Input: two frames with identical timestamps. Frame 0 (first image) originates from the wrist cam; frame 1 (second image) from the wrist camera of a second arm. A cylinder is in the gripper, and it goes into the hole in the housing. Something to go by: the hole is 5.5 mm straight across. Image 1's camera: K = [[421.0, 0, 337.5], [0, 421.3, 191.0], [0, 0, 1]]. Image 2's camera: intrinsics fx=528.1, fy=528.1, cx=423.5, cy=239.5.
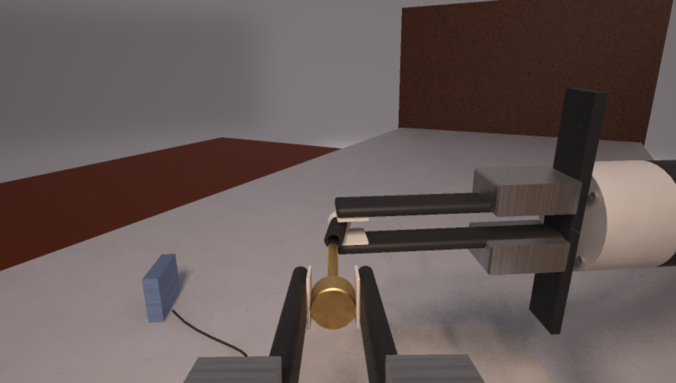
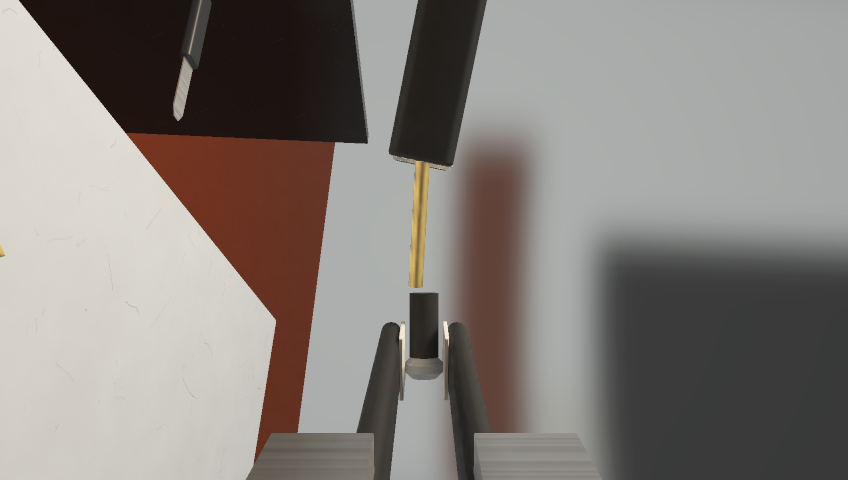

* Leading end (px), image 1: (332, 247)
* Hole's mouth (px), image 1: (333, 240)
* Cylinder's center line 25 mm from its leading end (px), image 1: (332, 272)
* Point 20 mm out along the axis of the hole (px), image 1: (326, 261)
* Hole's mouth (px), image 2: (424, 293)
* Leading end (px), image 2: (415, 286)
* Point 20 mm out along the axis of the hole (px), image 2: (424, 226)
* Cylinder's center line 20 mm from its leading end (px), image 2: (419, 220)
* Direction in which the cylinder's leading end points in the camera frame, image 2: [-0.06, 0.99, 0.09]
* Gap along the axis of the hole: 1.9 mm
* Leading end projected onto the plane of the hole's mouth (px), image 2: (415, 293)
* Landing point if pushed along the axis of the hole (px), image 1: (333, 245)

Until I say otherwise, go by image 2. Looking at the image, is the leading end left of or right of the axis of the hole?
Left

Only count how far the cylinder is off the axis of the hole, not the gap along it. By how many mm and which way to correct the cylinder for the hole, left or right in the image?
2.5 mm right

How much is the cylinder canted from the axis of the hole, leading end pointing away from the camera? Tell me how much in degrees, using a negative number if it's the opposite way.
8

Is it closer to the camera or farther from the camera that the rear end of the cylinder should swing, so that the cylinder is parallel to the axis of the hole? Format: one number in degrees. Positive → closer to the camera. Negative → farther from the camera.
-8
